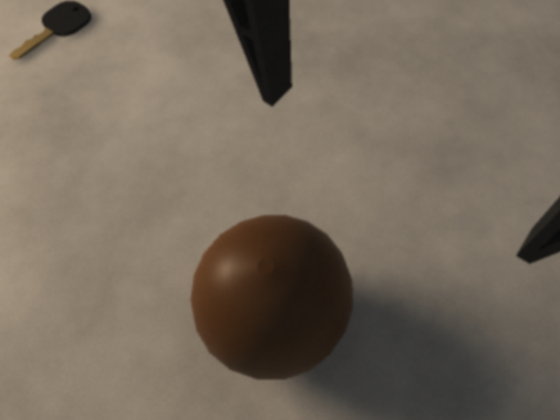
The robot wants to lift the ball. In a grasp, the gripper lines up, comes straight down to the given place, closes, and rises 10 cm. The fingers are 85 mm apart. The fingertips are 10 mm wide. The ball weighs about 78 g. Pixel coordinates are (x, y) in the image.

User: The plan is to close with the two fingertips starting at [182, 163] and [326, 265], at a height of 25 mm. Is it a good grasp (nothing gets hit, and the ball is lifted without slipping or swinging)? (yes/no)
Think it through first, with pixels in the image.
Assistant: Way in: a finger hits the ball at [319, 247].
Answer: no
